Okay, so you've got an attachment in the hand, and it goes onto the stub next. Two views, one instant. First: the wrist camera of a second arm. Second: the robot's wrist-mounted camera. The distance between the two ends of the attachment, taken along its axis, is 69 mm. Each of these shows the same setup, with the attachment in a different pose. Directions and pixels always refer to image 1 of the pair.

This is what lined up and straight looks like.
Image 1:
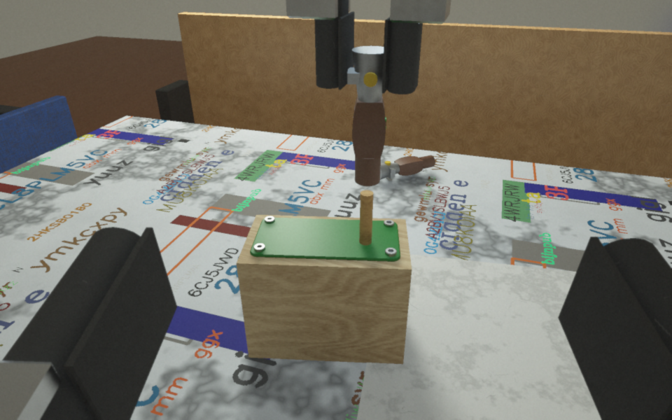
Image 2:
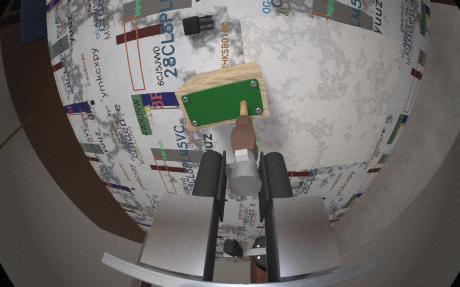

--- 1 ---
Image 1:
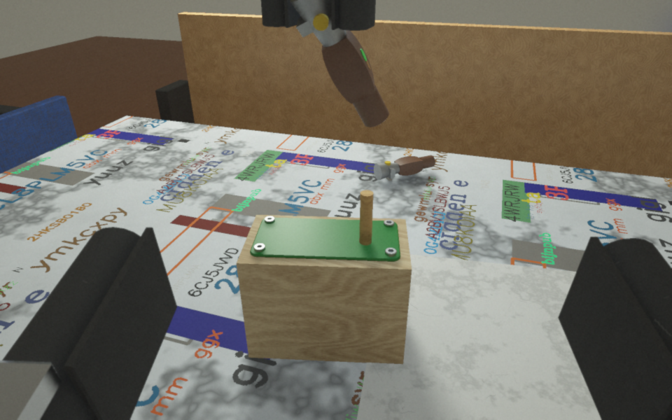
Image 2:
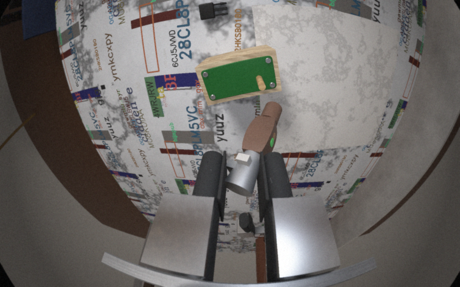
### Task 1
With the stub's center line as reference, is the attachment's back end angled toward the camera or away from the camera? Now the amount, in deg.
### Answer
Toward, 13.1 degrees
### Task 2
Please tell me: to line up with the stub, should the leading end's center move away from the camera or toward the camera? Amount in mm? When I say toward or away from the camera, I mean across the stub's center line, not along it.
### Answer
Away, 2.6 mm
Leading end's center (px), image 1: (376, 118)
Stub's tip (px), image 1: (366, 193)
